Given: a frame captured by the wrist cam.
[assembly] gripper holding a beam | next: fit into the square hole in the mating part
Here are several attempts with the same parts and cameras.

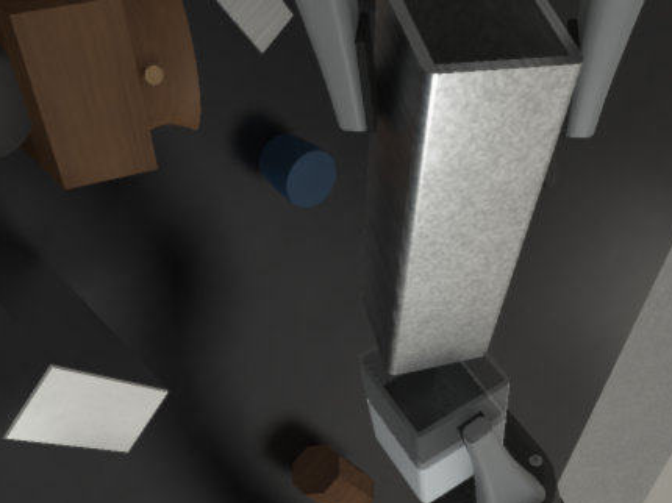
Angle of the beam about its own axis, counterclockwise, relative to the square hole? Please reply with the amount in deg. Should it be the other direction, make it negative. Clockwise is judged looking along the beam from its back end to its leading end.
-15
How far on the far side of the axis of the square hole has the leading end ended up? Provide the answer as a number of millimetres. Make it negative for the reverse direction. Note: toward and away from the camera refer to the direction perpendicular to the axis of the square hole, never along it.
7.9
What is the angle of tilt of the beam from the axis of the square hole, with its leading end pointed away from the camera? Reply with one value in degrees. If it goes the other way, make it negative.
1
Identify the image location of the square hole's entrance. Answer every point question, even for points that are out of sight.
(433, 369)

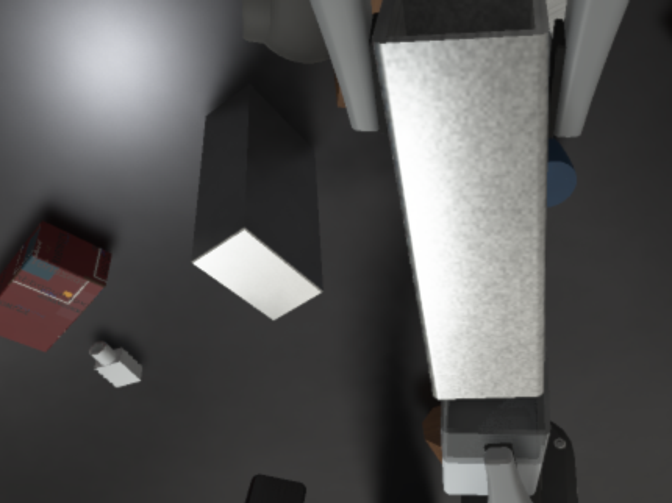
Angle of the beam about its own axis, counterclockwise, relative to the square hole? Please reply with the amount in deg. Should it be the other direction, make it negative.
0
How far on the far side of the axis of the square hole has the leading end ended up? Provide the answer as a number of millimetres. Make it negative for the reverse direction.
-7.6
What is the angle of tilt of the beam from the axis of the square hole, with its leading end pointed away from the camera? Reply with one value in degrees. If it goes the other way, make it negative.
-9
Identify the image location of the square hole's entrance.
(495, 386)
